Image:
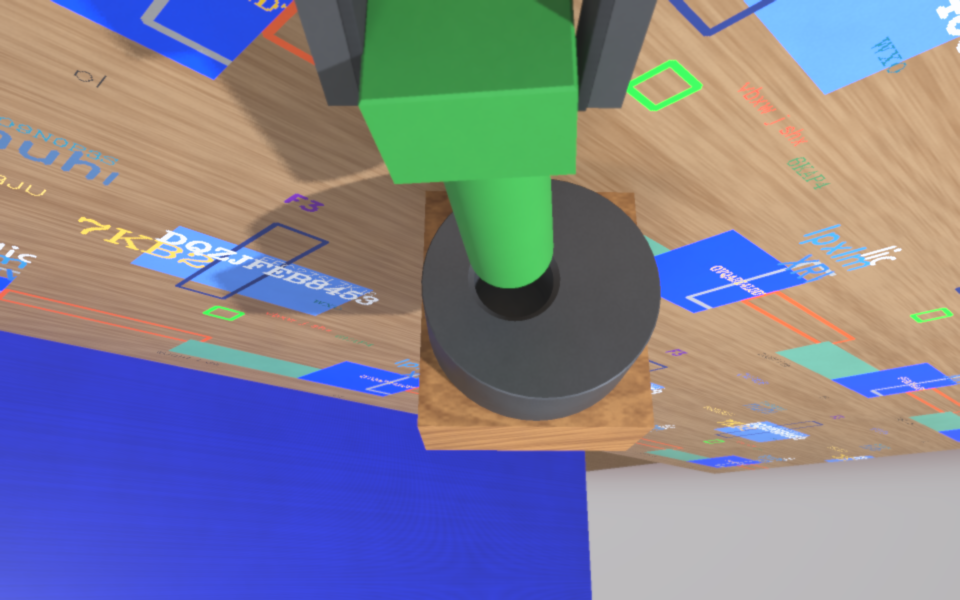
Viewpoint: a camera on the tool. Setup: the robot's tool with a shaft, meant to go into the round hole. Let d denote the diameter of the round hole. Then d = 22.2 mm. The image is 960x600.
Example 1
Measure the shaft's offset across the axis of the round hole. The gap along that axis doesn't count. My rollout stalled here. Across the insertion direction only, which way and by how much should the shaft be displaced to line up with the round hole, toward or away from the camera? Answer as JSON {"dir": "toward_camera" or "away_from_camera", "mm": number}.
{"dir": "away_from_camera", "mm": 2.0}
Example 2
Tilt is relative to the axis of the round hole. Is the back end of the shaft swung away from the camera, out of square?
No
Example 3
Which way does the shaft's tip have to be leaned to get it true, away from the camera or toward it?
Toward
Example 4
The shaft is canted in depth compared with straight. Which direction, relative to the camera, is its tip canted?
Away from the camera
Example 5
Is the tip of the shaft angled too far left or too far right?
Too far right
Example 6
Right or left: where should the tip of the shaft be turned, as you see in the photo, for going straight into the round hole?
left
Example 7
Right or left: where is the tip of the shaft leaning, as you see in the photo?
right
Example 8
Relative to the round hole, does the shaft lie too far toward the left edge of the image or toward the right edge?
It lies too far toward the left edge.
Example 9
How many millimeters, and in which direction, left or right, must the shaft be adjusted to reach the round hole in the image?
1.9 mm, right
